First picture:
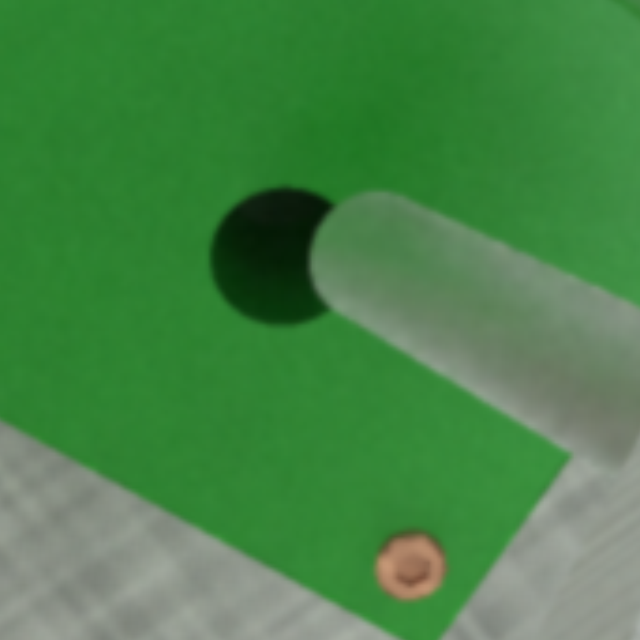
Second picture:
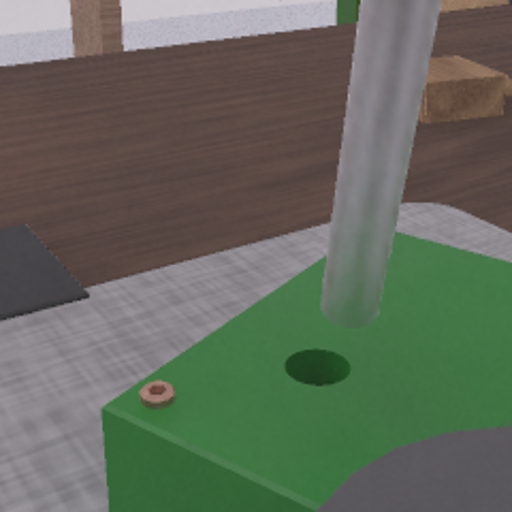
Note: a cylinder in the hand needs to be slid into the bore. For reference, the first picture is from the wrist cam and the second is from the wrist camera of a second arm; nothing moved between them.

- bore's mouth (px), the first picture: (284, 257)
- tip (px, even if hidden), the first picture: (366, 251)
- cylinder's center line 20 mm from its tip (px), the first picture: (511, 328)
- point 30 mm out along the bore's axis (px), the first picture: (294, 411)
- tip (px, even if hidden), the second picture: (348, 310)
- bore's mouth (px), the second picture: (317, 366)
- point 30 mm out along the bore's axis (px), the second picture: (324, 175)
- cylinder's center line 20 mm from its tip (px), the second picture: (367, 200)
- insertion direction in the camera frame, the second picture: [0.00, 0.92, 0.39]
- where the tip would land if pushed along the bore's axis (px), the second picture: (345, 385)
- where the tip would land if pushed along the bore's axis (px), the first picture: (357, 202)

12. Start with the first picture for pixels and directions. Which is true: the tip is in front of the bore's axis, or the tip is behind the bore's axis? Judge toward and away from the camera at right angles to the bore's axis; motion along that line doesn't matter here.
in front

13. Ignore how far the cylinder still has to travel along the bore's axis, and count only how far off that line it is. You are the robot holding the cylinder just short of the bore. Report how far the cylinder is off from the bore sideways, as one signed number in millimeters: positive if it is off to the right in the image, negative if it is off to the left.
+5.1 mm

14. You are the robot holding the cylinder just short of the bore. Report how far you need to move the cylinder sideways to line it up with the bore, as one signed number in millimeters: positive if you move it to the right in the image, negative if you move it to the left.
-5.1 mm

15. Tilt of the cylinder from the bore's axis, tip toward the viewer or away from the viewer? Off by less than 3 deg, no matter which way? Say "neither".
neither

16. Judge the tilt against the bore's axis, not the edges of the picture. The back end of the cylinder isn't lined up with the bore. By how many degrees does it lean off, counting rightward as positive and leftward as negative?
+20°

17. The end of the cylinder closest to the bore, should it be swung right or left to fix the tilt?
It should be swung right.
